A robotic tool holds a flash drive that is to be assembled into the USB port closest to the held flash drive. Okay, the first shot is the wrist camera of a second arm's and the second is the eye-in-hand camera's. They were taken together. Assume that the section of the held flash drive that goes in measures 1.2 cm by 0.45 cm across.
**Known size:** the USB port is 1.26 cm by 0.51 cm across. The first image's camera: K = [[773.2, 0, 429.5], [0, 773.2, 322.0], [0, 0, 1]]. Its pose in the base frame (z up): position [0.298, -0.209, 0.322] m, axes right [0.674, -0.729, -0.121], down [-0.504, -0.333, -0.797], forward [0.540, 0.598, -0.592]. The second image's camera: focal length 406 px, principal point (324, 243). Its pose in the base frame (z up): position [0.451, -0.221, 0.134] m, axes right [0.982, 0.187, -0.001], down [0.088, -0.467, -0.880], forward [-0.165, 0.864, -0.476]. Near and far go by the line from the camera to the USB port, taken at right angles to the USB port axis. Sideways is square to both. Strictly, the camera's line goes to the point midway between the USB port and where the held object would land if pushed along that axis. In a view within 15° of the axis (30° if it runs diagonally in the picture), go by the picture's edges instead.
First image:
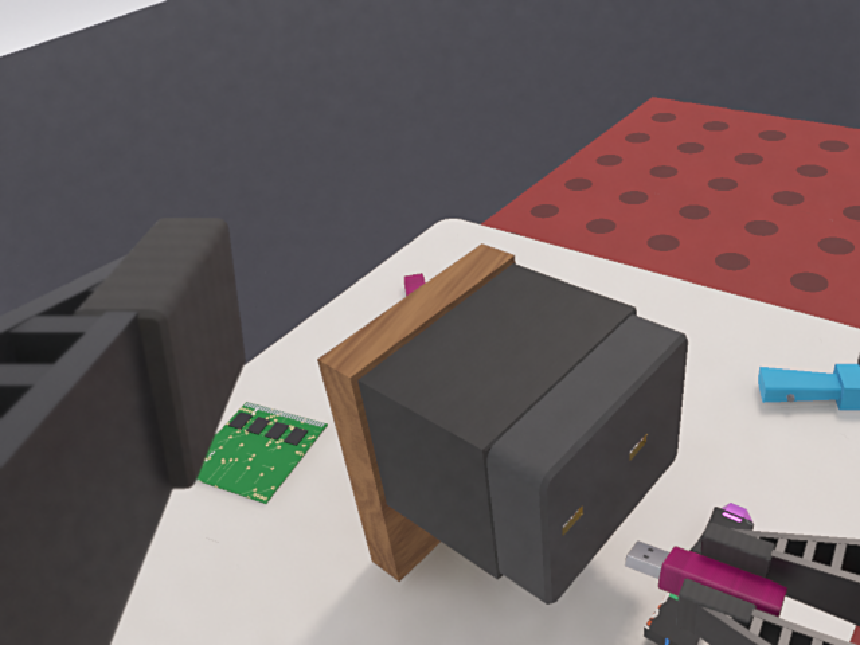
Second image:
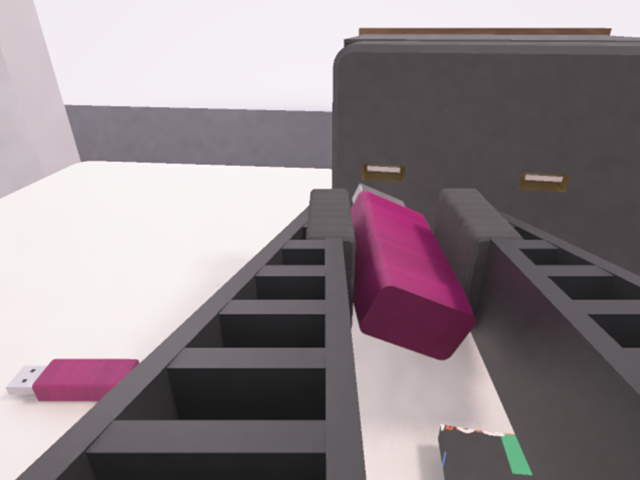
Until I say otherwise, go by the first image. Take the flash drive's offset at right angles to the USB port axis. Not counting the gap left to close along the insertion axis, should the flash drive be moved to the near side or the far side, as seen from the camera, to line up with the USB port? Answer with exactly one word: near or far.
far
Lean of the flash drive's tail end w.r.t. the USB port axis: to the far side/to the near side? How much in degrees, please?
far side, 5 degrees
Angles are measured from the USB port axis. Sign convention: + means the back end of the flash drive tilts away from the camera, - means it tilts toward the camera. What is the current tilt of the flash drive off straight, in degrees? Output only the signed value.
+5
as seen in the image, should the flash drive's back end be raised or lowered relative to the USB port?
it should be lowered.
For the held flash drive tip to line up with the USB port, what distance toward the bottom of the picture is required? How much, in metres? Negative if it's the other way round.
0.0006
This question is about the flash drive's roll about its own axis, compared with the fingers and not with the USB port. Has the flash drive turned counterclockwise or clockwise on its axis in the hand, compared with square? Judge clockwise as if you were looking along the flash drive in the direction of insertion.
clockwise
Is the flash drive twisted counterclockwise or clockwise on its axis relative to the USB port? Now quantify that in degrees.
clockwise, 24 degrees
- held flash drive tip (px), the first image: (630, 552)
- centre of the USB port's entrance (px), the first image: (572, 520)
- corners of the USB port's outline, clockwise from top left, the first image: (582, 505), (582, 514), (562, 536), (562, 527)
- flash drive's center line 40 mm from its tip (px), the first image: (753, 599)
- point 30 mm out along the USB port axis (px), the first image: (647, 564)
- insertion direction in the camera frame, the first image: [-0.73, -0.33, 0.60]
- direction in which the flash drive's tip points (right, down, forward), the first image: [-0.84, -0.22, 0.49]
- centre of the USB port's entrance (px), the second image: (383, 172)
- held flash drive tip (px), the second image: (377, 200)
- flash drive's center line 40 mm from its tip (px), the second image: (407, 292)
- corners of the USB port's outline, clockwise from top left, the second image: (362, 163), (405, 165), (403, 182), (361, 179)
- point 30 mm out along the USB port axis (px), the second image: (375, 213)
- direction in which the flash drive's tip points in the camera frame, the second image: [0.00, -0.46, 0.89]
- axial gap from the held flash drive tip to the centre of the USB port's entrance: 0.0237 m
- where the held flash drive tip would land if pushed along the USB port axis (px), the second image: (383, 170)
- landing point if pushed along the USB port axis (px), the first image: (572, 519)
